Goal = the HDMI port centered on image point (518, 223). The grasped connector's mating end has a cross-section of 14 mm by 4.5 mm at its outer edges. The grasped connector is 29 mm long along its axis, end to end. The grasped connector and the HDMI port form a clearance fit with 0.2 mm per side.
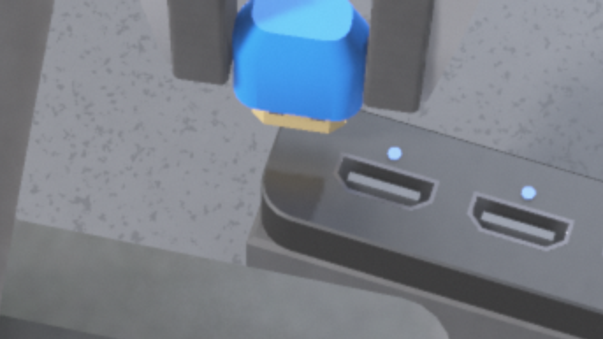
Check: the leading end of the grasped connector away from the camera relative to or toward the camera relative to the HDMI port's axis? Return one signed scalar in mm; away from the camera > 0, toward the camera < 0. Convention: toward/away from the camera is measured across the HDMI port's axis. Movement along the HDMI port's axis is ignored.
9.3

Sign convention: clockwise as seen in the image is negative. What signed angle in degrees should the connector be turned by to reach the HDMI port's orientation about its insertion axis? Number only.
-9

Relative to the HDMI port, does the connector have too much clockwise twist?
No.

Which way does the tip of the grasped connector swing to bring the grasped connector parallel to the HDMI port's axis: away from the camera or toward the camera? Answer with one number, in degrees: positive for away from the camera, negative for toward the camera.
0

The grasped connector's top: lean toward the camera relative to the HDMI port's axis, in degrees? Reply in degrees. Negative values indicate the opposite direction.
0
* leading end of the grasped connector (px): [298, 116]
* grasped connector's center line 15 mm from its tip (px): [300, 64]
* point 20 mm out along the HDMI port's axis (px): [535, 161]
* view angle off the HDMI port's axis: 27°
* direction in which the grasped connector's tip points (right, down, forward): [0.00, 0.32, 0.95]
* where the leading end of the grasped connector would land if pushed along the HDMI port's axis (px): [297, 136]
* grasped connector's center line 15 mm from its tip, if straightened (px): [300, 64]
